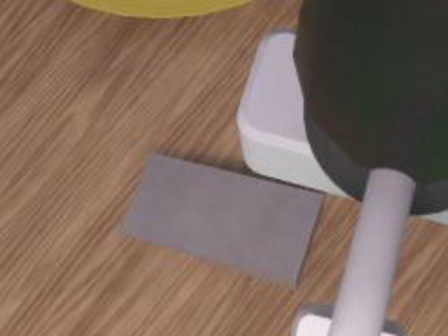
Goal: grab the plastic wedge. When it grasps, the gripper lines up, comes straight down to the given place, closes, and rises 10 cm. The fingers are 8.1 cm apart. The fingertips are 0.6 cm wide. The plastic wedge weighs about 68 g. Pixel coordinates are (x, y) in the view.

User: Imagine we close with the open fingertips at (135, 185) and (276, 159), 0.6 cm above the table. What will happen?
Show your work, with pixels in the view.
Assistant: Way in: clear.
The fingers overlap it by 0.7 cm from their tips.
They meet a corner or a slope.
That's too steep for friction to hold.
Answer: It slips out of the fingers as they lift.
